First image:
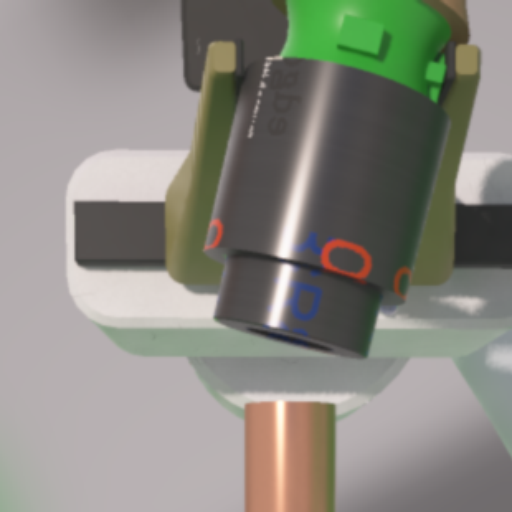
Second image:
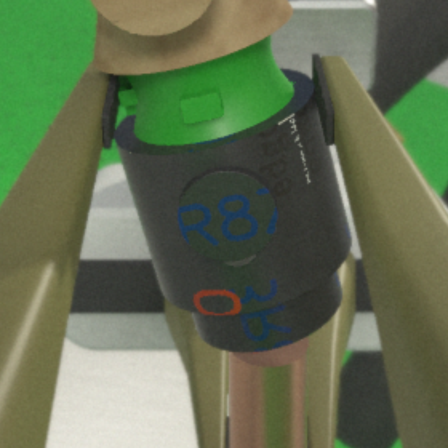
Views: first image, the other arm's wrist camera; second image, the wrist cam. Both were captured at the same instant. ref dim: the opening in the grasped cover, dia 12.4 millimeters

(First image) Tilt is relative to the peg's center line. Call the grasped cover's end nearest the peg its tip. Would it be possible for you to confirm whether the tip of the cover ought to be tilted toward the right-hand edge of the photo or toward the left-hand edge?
It ought to be tilted toward the right-hand edge.
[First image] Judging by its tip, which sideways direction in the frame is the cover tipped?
Left
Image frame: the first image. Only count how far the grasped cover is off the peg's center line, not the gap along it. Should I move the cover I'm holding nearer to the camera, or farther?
I should move it nearer.
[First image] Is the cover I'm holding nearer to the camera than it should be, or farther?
It's farther than it should be.
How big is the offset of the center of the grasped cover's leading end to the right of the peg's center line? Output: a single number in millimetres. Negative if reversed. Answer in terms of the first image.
0.0
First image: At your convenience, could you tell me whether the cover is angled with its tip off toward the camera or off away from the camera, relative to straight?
Away
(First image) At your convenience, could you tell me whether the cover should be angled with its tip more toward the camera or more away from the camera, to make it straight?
Toward
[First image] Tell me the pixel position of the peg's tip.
(290, 404)
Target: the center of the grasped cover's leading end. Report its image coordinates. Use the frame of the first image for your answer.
(290, 339)
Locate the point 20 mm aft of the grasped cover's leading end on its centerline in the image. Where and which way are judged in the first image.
(326, 188)
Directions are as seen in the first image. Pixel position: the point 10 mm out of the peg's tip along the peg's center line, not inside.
(290, 326)
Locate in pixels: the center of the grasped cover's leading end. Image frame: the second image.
(269, 308)
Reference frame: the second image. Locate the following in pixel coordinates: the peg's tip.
(268, 341)
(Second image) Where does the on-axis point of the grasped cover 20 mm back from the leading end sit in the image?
(234, 183)
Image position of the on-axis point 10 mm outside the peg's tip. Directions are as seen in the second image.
(268, 284)
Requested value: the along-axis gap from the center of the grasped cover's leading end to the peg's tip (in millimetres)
8.9 mm
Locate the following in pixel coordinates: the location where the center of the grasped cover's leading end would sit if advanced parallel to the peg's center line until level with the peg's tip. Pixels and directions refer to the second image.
(269, 360)
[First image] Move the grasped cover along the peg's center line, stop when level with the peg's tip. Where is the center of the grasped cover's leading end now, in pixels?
(290, 406)
